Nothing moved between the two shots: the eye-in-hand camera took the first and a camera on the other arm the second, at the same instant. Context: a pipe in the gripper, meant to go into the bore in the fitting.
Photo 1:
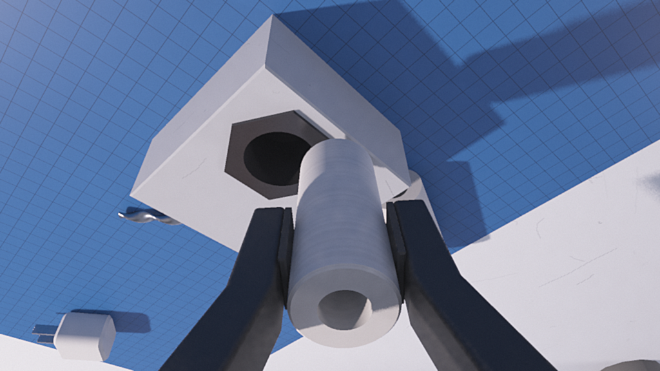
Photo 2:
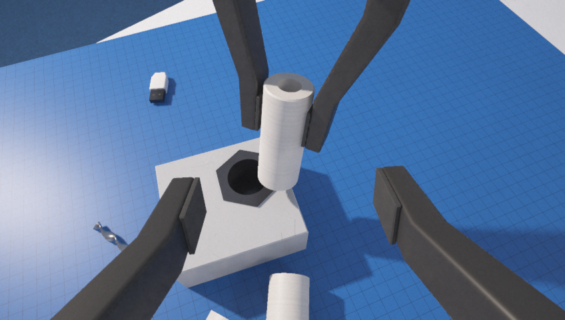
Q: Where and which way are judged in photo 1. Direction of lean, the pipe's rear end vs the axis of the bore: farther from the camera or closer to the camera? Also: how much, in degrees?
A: 16° closer
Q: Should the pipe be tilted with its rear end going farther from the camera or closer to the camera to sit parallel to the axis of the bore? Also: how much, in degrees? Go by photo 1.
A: 16° farther
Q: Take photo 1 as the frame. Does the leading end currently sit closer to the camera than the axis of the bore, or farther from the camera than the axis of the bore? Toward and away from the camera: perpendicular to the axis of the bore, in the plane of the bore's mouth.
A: closer
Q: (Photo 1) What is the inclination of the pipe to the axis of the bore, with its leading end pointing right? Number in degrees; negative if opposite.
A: 1
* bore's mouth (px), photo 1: (280, 160)
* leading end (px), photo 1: (337, 172)
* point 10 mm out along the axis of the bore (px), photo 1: (278, 179)
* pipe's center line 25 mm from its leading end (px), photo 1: (339, 212)
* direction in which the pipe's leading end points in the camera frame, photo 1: [-0.01, -0.49, 0.87]
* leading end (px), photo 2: (278, 175)
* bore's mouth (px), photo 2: (247, 176)
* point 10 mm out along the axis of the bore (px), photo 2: (246, 168)
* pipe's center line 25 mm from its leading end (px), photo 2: (281, 145)
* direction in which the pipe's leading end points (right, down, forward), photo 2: [-0.09, 0.71, 0.70]
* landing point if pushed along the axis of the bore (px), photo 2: (278, 183)
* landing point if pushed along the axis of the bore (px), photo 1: (336, 151)
